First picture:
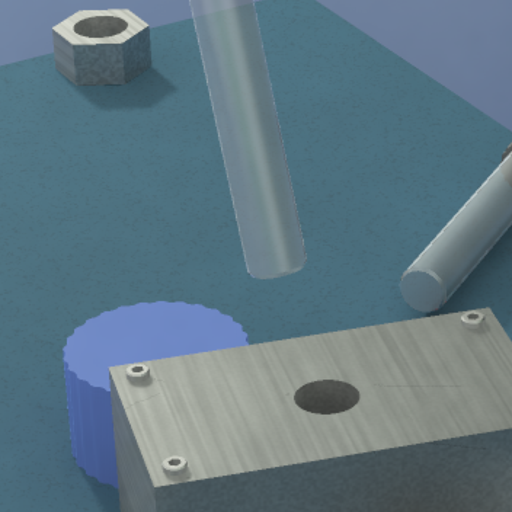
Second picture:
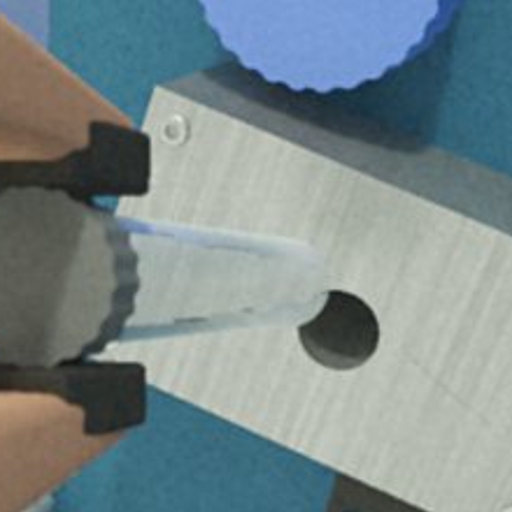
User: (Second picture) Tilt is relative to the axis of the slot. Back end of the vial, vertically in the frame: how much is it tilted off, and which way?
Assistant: 15.5°, up
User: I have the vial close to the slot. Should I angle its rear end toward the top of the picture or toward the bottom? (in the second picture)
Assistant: Bottom
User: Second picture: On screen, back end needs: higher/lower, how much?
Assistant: Lower, 15.5°
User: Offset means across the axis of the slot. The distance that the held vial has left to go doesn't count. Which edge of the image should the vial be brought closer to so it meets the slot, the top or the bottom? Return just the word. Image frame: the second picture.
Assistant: bottom
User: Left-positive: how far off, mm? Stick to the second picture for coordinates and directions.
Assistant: 1.4 mm
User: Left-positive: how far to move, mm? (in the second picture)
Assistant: -1.4 mm
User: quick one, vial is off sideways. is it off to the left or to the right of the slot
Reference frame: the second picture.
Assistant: to the left
